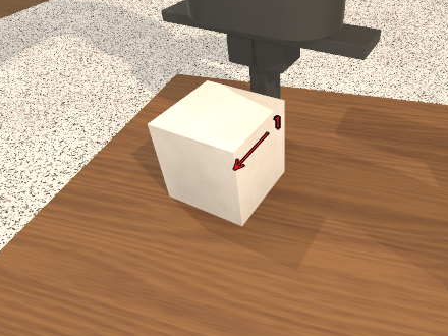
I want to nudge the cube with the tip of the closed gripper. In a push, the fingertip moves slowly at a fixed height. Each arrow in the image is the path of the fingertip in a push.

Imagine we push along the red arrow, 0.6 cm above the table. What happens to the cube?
It slides along with almost no turn.
